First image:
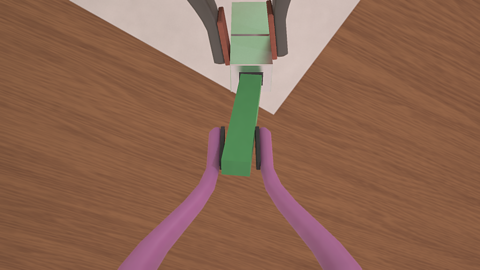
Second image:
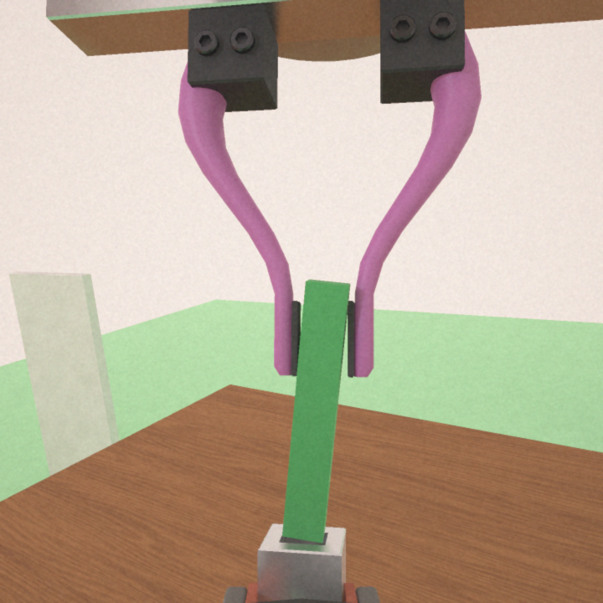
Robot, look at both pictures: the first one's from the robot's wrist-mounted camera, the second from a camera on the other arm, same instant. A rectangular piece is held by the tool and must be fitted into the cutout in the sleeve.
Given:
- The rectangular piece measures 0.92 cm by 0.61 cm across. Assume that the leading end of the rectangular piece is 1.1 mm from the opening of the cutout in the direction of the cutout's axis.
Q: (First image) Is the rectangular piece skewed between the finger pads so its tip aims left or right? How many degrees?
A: right, 6°

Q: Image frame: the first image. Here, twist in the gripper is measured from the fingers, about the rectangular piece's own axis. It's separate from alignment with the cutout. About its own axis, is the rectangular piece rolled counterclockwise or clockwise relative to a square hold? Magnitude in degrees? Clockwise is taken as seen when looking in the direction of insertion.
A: clockwise, 1°

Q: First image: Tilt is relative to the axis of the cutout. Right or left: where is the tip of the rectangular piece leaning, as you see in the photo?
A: right

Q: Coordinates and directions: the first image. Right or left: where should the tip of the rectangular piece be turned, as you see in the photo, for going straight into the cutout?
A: left

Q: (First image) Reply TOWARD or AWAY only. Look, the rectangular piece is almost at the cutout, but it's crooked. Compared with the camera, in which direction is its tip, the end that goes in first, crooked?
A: AWAY
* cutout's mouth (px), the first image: (251,78)
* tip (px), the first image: (251,80)
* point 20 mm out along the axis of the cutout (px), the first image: (252,109)
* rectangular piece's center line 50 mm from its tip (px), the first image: (238,152)
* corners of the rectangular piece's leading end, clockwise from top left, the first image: (240,73), (261,75), (261,87), (240,86)
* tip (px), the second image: (304,532)
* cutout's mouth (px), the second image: (304,537)
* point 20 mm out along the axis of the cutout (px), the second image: (304,449)
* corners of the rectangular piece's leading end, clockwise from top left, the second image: (286,522), (325,528), (322,543), (282,536)
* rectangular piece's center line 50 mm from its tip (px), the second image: (325,318)
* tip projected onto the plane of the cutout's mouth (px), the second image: (304,537)
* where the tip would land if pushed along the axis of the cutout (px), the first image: (251,78)
